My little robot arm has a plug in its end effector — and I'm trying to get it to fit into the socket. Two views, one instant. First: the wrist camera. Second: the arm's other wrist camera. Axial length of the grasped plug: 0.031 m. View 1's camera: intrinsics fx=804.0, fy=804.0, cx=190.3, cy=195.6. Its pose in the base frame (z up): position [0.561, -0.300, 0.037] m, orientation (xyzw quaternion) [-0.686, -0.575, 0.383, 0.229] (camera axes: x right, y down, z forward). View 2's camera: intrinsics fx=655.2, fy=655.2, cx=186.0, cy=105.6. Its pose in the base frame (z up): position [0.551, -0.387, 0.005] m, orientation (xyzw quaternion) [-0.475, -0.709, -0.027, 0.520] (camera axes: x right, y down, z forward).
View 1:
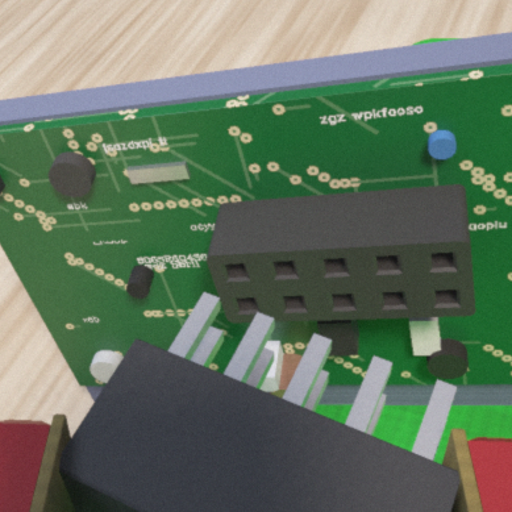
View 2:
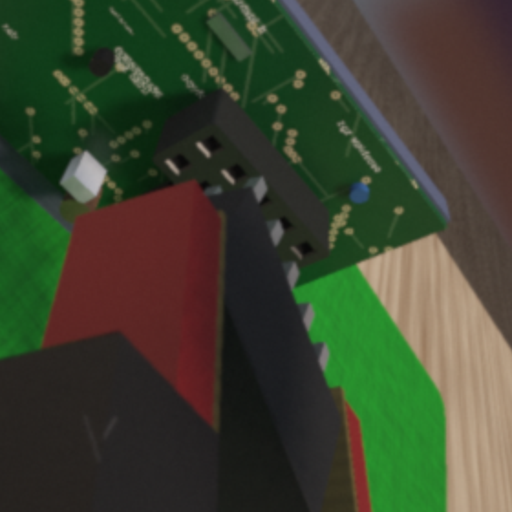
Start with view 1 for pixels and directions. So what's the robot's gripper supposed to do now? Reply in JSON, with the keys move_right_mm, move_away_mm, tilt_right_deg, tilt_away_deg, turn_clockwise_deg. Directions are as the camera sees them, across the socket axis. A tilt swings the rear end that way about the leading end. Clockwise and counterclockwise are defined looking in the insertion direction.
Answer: {"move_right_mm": 1.6, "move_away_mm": 7.7, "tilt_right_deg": 17, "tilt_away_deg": -6, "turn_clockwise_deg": -13}
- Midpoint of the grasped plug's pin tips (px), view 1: (321, 358)
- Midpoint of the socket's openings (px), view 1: (338, 285)
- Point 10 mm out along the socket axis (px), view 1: (335, 334)
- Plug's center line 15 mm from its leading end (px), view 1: (276, 454)
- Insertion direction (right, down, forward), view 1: [0.19, -0.65, 0.73]
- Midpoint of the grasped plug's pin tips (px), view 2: (268, 271)
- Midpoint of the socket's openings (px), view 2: (243, 208)
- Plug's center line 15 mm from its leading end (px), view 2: (242, 324)
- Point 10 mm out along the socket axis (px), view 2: (238, 243)
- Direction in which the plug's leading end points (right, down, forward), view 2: [0.38, -0.32, 0.87]
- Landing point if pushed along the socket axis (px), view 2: (275, 192)
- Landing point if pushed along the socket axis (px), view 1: (331, 250)
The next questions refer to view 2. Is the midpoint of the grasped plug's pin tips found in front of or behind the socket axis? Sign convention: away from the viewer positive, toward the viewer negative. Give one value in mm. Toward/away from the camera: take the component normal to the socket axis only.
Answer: -5.1
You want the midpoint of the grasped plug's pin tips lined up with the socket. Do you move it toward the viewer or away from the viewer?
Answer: Away
